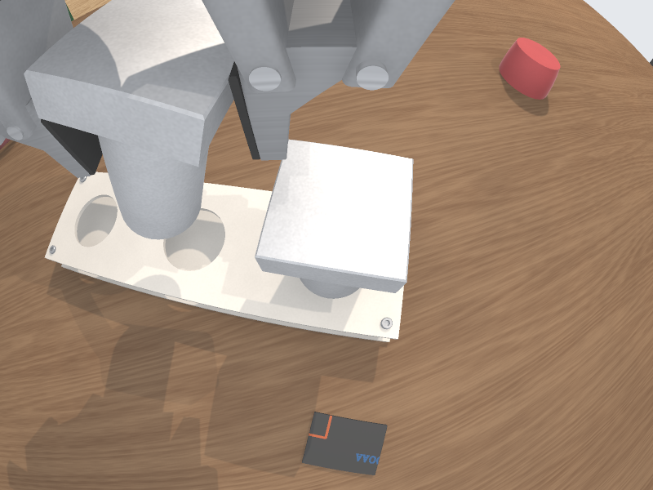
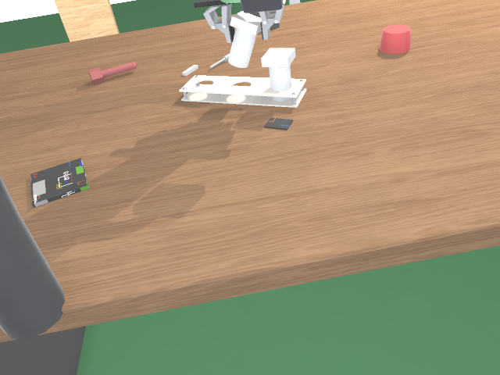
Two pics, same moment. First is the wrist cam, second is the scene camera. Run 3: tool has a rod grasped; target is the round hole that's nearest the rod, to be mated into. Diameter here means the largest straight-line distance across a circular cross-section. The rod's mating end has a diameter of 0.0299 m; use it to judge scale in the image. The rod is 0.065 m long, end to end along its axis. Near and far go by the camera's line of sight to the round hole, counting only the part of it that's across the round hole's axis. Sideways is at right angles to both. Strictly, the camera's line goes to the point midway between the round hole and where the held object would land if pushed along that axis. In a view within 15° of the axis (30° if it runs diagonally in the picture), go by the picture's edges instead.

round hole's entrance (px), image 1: (193, 238)
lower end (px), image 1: (160, 200)
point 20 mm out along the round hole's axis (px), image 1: (175, 218)
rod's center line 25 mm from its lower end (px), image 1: (156, 155)
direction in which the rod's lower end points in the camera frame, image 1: [-0.39, 0.38, 0.84]
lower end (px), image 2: (238, 63)
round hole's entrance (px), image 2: (241, 85)
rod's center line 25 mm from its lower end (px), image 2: (242, 46)
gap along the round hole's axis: 34 mm
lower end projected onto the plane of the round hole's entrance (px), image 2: (241, 85)
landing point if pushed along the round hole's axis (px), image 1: (193, 238)
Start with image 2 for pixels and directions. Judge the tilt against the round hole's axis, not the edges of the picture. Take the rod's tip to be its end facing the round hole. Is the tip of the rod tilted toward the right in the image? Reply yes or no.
no
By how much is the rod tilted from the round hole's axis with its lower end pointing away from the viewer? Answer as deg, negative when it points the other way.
3
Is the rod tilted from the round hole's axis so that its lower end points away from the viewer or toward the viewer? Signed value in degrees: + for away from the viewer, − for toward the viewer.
3
